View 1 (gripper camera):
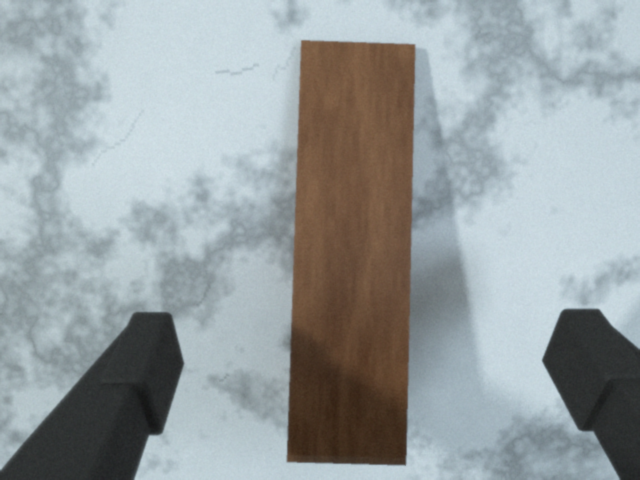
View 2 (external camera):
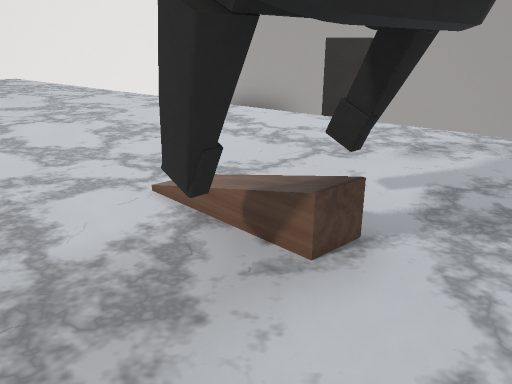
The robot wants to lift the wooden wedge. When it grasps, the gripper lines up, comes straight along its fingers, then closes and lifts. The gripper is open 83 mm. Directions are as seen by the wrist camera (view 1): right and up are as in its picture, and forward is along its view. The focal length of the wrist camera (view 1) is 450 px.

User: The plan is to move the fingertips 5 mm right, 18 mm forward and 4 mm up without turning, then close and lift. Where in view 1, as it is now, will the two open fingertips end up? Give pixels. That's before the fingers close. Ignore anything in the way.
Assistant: [218, 309] and [531, 306]

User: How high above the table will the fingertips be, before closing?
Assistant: 8 mm

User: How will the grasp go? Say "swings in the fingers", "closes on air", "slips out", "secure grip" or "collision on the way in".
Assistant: secure grip

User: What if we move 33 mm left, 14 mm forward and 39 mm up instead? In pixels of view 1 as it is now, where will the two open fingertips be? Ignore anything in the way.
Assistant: [67, 175] and [393, 172]

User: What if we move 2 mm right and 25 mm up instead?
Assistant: [188, 228] and [558, 225]

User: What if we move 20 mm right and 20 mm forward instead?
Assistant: [275, 322] and [585, 319]
